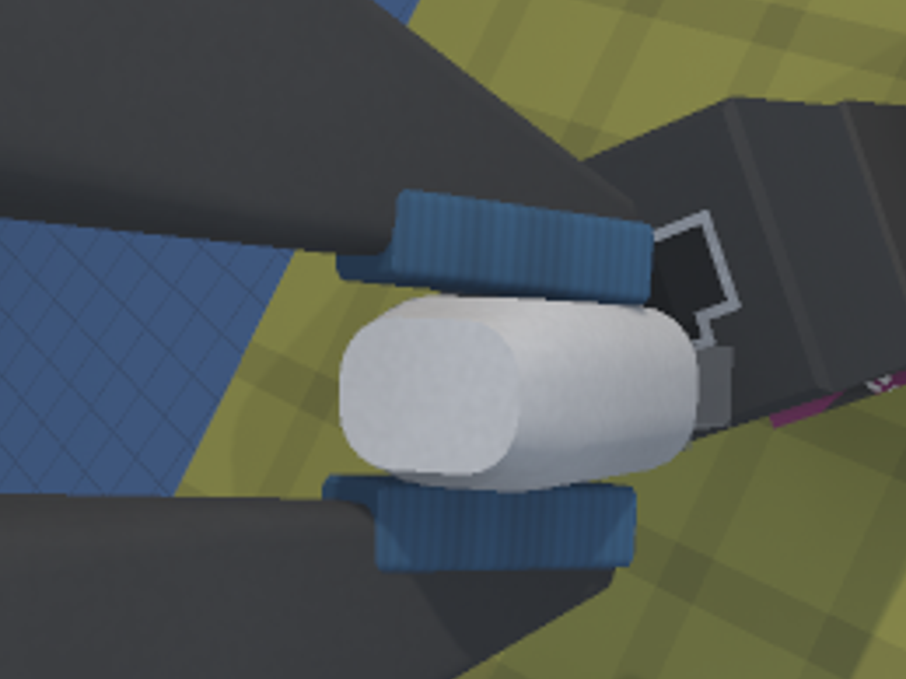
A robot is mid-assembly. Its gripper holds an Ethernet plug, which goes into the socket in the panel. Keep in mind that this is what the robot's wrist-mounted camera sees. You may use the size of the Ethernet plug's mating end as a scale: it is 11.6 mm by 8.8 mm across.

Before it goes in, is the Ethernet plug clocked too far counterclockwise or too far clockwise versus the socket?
clockwise

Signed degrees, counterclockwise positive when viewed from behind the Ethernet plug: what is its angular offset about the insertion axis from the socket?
-20

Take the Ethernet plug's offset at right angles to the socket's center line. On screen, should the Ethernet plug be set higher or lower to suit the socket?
higher

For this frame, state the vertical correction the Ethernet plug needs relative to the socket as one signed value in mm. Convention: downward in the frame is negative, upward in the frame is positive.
+8.5 mm

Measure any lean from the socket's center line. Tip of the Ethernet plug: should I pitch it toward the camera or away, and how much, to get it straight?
Toward, 5°

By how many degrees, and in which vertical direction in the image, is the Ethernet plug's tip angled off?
5° down
